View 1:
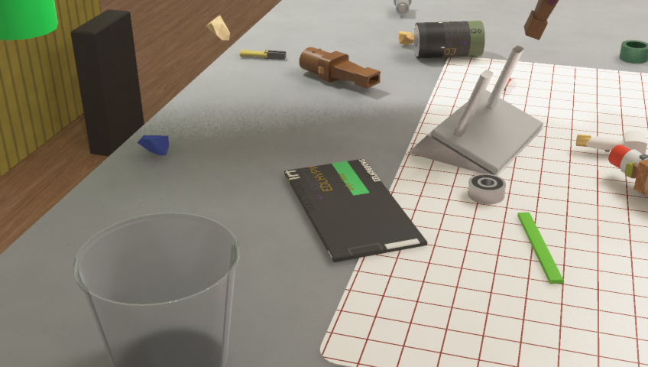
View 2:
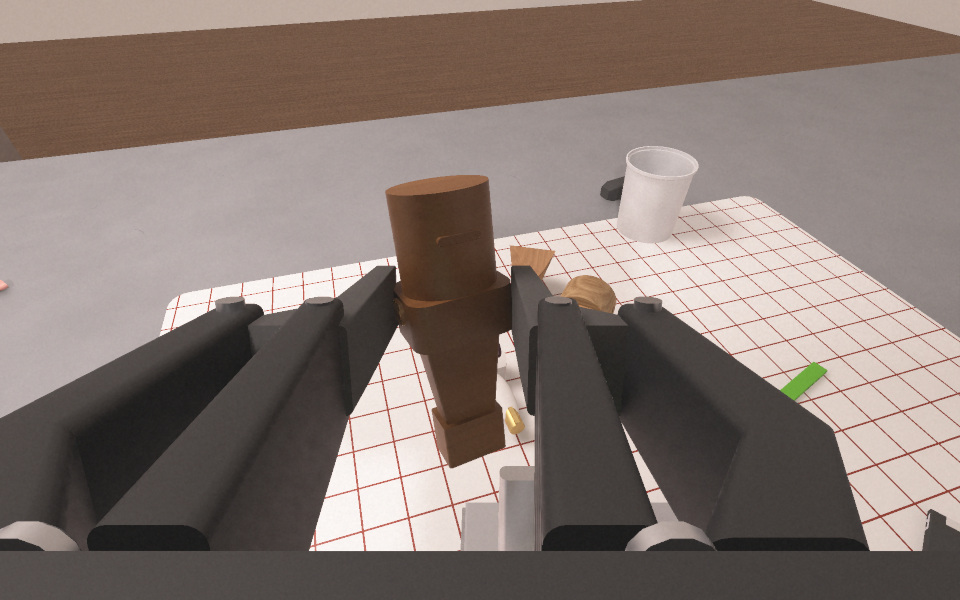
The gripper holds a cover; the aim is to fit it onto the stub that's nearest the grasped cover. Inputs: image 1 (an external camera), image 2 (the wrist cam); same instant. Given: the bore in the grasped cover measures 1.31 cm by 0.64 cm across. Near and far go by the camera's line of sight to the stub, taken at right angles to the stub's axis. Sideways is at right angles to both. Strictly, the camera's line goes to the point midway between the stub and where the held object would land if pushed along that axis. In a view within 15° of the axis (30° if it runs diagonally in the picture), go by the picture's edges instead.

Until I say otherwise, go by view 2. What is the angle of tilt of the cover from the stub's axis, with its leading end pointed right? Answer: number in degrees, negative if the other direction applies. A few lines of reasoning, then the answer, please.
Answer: Leading end at (471, 447)
50 mm back along its center line: (451, 291)
If it were straight, that would be at (470, 289)
The difference has a component of 18.5 px left
At about 3.92 px/mm, that's 18.5 / 3.92 = 4.7 mm
Its back end leans asin(4.7 / 50) = 5° that way, so its leading end points right
So: 5

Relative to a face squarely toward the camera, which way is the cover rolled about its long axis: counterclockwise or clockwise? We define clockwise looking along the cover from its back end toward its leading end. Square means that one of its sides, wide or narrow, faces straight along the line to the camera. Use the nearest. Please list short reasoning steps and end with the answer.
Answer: Across its leading end, its midline runs from (443, 458) to (498, 436)
Square to the camera, that would run from (441, 451) to (501, 442)
So it's rolled about 19° counterclockwise
So: Counterclockwise

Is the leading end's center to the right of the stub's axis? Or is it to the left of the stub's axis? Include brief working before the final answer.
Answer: Leading end at (471, 447), stub at (520, 472)
Gap along the axis ≈ 9.1 mm
Pushed straight on, it lands at (471, 471)
Its miss has a component of 49.0 px left
Scale that way ≈ 3.32 px/mm
Offset = 49.0 / 3.32 = 14.8 mm
So: Left

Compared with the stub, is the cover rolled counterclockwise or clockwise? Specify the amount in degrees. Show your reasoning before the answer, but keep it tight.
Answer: Across its leading end, its midline runs from (443, 458) to (498, 436)
Matched to the stub, that would run from (441, 449) to (501, 444)
So it's rolled about 25° counterclockwise
So: Counterclockwise, 25 degrees

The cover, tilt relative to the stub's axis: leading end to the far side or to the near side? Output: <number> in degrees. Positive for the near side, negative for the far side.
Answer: -1

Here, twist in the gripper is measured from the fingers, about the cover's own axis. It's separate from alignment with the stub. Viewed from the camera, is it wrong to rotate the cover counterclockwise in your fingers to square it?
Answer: Yes

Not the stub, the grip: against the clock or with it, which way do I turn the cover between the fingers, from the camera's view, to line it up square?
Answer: with
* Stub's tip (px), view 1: (518, 49)
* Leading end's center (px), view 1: (531, 33)
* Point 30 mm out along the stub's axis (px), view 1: (535, 13)
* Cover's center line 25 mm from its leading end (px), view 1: (546, 2)
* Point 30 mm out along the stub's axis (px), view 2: (524, 388)
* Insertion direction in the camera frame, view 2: [0.00, 0.92, 0.39]
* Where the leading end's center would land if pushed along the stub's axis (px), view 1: (526, 43)
